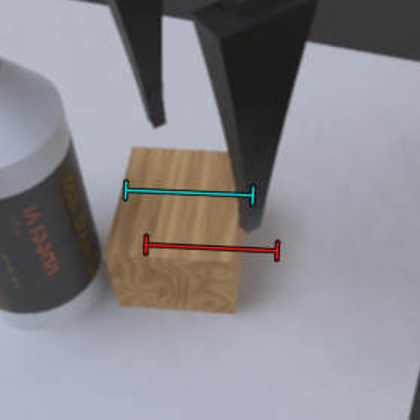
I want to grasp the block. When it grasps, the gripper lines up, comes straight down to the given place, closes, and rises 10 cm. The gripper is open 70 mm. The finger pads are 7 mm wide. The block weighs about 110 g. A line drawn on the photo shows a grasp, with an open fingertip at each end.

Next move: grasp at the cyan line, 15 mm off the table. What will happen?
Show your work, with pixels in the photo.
Open fingertips: (125, 190) and (252, 195)
Way in: clear.
The fingers overlap it by 28 mm from their tips.
Width at the pads: 60 mm
Once gripped, the pads press on it head-on.
Weight: about 110 g
Center of mass: (183, 228), 31 mm horizontally from the middle of where it's gripped
The pads can hold that.
Answer: It's held firmly, and lifts cleanly.
